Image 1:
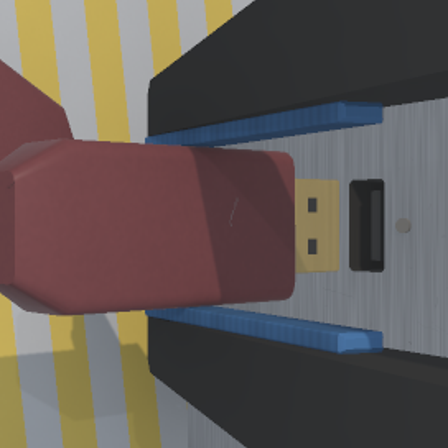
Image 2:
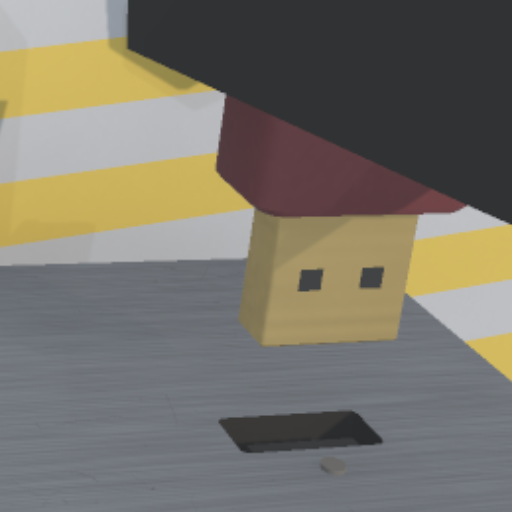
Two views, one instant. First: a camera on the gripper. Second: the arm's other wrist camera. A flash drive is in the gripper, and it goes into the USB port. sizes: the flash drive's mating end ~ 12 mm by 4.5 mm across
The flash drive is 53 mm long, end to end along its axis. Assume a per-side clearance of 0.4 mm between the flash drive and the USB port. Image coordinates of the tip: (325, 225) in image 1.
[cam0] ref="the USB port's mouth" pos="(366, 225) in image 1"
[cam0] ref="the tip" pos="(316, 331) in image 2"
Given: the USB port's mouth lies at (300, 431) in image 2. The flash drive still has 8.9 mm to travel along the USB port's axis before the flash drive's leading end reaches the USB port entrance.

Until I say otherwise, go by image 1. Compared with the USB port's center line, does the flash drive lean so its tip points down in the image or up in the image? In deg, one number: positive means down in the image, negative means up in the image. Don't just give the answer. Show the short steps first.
Tip at (325, 225)
50 mm back along its center line: (20, 227)
If it were straight, that would be at (18, 226)
The difference has a component of 1.3 px down in the image
At about 9.57 px/mm, that's 1.3 / 9.57 = 0.1 mm
Its back end leans asin(0.1 / 50) = 0° that way
So: 0
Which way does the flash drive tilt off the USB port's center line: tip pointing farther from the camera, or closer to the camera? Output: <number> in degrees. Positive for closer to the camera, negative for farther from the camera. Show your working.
If it were straight, the flash drive would be seen about 36° from end-on
It's seen about 36° from end-on
Its back end leans 36 - 36 = 0°
So: 0
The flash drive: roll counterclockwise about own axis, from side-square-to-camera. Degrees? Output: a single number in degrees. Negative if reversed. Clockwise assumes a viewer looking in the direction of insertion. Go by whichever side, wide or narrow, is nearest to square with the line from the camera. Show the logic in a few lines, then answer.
Across its tip, its midline runs from (324, 180) to (325, 270)
Square to the camera, that would run from (324, 180) to (325, 270)
So it's rolled about 0°
So: 0
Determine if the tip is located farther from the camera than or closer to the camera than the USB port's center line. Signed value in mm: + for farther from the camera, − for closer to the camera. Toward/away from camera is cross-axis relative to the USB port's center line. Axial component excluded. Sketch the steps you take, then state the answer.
Image 1: tip at (325, 225), USB port at (366, 225)
Image 2: tip at (316, 331), USB port at (300, 431)
Let g be the gap along the axis, d the offset away from image 1's camera, and s the offset downward in image 1
s ≈ 0.0 mm
In image 1 it looks 5.0 mm out along the axis: 0.56 g + 0.83 d = 5.0
In image 2 it looks 7.8 mm out along the axis: 0.88 g + 0.41 d - 0.25 s = 7.8
Solving: g = 8.8 mm, d = 0.1 mm
So: 0.1
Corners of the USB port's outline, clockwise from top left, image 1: (349, 180), (384, 178), (384, 272), (349, 271)
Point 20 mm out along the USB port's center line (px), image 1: (268, 225)
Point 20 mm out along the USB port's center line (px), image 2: (337, 202)
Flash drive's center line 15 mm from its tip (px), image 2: (345, 156)
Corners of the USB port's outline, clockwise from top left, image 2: (215, 418), (354, 410), (386, 443), (242, 453)
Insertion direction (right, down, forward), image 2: [-0.09, 0.96, 0.25]
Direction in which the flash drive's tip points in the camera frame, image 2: [-0.09, 0.96, 0.26]
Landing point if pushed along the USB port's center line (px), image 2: (300, 431)
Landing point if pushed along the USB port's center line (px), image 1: (366, 225)
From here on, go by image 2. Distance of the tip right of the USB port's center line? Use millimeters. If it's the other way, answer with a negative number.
0.0
